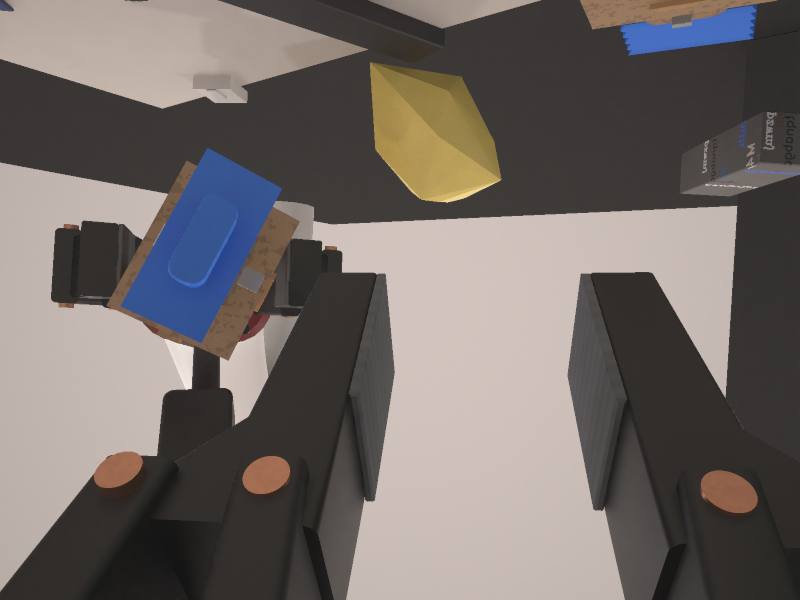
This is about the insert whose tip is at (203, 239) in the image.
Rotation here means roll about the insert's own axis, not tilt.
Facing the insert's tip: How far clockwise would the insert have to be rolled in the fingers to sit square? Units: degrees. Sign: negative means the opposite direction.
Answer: -24
